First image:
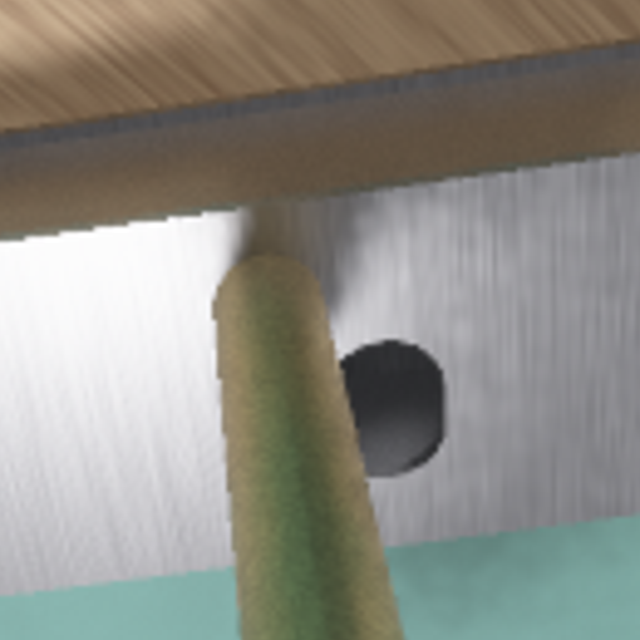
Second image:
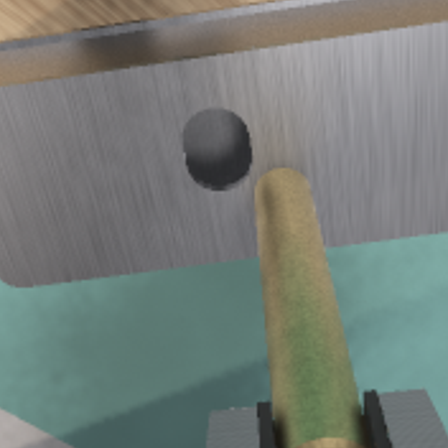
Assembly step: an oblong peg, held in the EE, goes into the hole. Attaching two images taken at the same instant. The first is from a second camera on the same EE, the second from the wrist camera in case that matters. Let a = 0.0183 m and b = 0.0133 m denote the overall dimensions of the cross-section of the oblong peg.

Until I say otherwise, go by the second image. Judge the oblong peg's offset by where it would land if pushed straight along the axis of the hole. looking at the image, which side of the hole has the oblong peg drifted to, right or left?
right

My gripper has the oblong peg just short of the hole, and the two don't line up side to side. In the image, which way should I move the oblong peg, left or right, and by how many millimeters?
Left, 13.9 mm

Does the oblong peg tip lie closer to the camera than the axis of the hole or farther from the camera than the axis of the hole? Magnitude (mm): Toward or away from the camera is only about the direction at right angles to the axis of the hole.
14.1 mm farther

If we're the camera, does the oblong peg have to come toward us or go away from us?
toward us

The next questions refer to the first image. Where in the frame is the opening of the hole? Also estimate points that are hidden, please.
(385, 411)

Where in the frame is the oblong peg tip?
(269, 321)

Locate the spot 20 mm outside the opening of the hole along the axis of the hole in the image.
(410, 501)

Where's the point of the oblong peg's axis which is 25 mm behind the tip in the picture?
(286, 429)

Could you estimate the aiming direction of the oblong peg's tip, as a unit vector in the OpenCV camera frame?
[-0.03, -0.56, 0.83]

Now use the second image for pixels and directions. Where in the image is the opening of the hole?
(217, 151)

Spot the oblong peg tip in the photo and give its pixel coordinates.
(283, 201)

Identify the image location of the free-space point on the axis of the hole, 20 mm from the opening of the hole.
(217, 191)

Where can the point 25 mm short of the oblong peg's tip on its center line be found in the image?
(292, 258)

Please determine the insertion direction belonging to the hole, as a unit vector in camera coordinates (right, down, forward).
[-0.03, -0.56, 0.83]

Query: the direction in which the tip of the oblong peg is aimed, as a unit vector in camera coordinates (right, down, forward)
[-0.03, -0.56, 0.83]

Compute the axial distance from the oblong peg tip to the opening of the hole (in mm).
0.1

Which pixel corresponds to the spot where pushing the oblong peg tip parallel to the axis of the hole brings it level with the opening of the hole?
(283, 201)

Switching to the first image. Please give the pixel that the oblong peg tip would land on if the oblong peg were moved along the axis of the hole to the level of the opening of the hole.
(269, 320)
